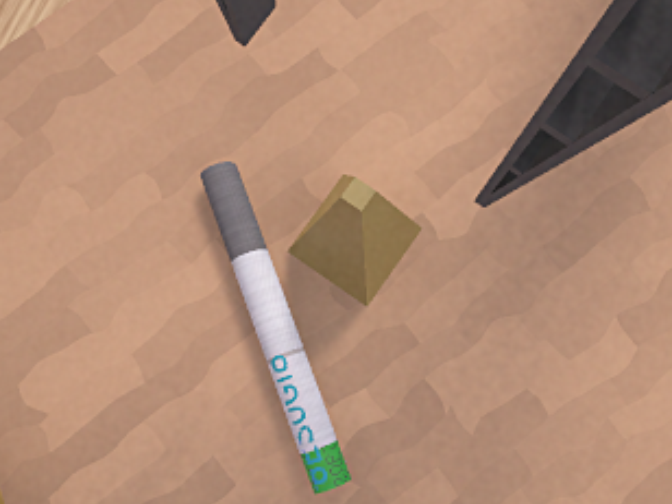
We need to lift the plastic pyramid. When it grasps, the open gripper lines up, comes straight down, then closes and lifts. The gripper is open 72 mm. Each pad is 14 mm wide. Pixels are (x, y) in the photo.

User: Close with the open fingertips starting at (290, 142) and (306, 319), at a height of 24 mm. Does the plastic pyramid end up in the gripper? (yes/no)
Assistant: no
